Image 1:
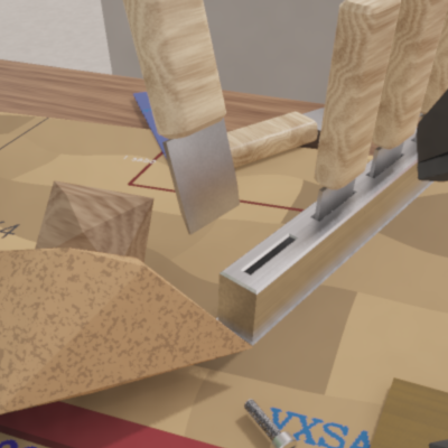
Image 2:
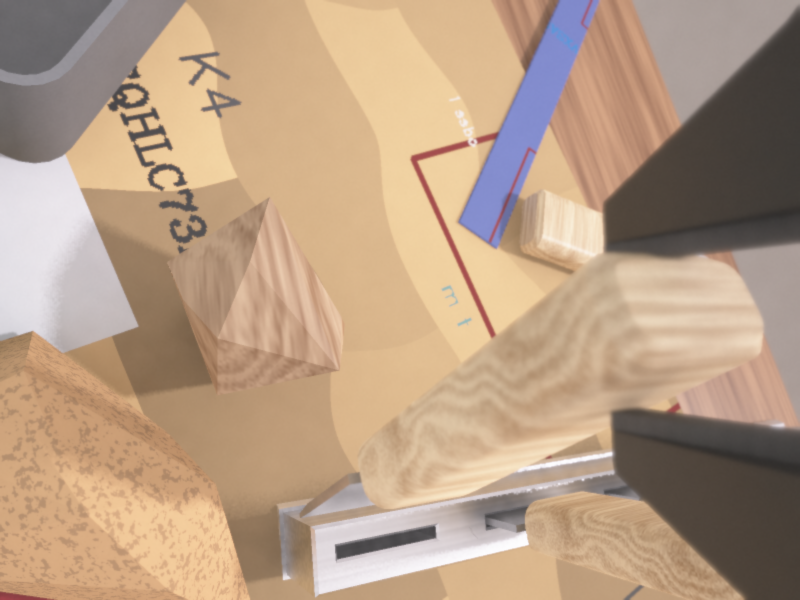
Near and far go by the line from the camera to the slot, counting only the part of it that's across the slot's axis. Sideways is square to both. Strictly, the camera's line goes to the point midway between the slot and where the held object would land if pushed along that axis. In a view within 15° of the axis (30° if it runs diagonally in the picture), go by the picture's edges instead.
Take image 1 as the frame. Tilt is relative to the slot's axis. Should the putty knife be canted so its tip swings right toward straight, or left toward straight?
Left

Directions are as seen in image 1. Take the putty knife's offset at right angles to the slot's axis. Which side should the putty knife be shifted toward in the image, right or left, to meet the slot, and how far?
Right, 20 mm

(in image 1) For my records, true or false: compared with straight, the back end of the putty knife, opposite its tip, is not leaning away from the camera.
False

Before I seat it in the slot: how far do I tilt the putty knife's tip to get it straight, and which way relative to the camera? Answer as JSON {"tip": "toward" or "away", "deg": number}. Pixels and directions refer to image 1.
{"tip": "away", "deg": 13}

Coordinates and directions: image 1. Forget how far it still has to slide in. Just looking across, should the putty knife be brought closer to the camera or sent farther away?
farther away

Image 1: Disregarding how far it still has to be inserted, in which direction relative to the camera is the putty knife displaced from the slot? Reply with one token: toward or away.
toward
